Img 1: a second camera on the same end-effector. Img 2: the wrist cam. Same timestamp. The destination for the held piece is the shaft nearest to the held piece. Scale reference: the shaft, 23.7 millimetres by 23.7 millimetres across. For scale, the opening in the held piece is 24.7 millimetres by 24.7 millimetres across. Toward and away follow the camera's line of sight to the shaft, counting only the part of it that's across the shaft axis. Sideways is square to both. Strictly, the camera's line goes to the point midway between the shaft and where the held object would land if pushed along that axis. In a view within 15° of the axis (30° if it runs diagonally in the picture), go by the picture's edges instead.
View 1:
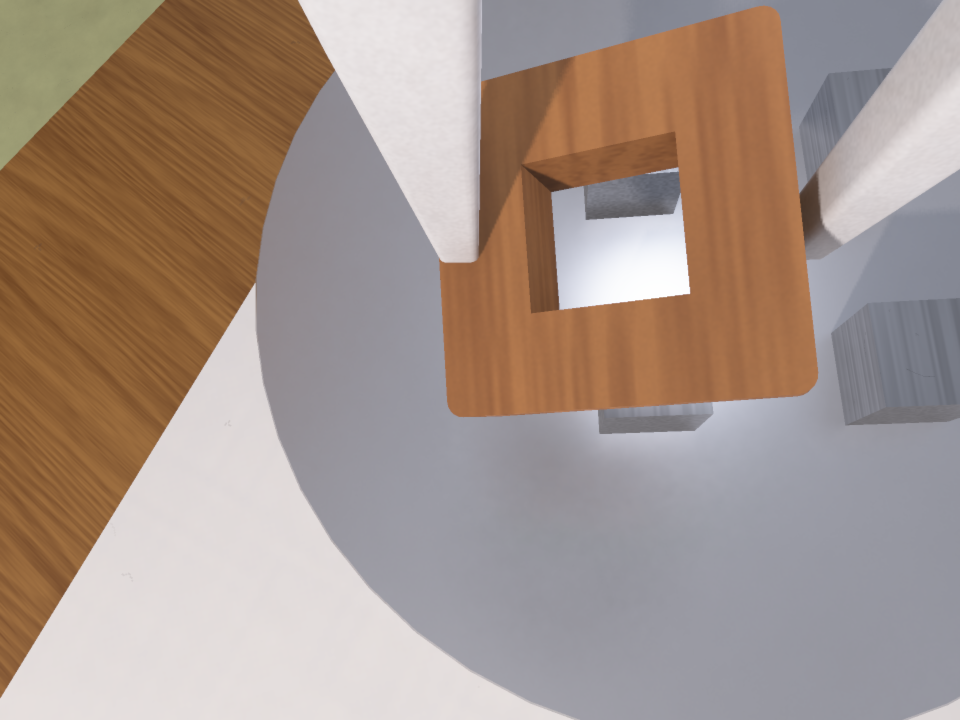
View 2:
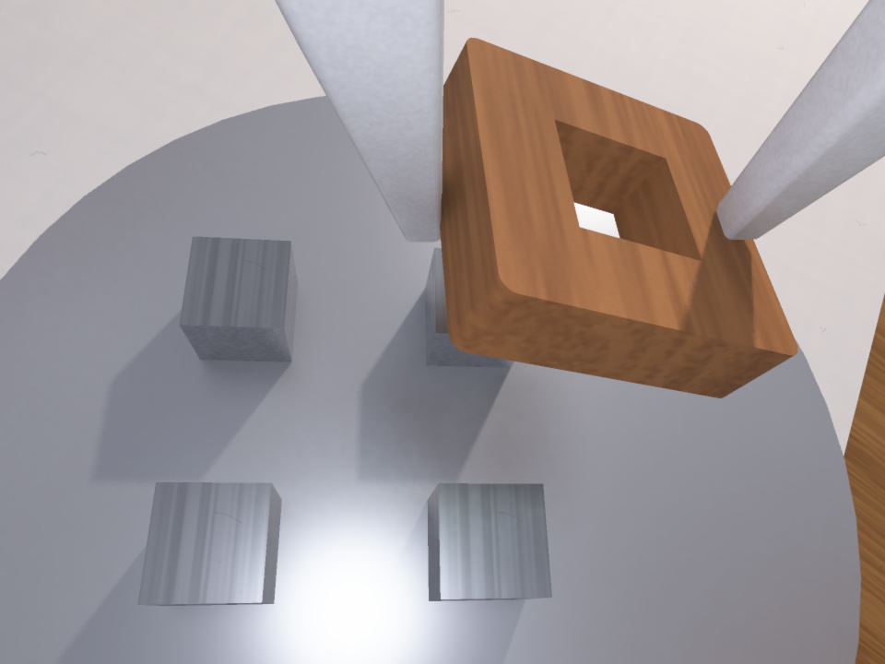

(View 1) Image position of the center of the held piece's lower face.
(623, 247)
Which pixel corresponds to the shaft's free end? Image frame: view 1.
(654, 364)
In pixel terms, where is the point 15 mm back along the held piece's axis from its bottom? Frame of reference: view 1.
(602, 227)
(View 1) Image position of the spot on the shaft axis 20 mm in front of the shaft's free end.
(666, 338)
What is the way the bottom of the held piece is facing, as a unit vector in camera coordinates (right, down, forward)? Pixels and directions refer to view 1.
[0.40, 0.06, 0.91]
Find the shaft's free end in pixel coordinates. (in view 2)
(481, 291)
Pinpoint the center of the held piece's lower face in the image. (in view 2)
(573, 247)
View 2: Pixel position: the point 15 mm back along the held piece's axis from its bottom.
(622, 193)
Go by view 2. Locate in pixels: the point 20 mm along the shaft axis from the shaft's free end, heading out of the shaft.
(498, 251)
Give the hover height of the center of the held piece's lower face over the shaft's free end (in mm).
41.4 mm
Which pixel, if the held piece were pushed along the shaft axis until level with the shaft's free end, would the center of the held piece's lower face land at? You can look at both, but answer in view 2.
(521, 332)
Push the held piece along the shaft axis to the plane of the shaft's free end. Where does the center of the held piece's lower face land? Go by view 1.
(608, 320)
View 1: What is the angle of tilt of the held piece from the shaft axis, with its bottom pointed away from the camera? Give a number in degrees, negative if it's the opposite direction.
+15.8
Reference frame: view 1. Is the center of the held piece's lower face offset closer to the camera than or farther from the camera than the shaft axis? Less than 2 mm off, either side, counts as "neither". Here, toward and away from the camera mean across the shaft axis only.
farther
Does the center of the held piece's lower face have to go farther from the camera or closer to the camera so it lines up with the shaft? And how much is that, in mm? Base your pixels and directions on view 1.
closer, 6.8 mm
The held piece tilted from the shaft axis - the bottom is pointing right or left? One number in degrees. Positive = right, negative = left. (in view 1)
+12.6
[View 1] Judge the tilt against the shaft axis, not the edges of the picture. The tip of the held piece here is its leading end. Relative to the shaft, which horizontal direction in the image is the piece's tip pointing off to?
Right
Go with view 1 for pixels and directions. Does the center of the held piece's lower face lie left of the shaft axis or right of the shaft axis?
left
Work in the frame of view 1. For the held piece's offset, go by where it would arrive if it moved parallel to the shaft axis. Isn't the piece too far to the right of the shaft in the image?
No
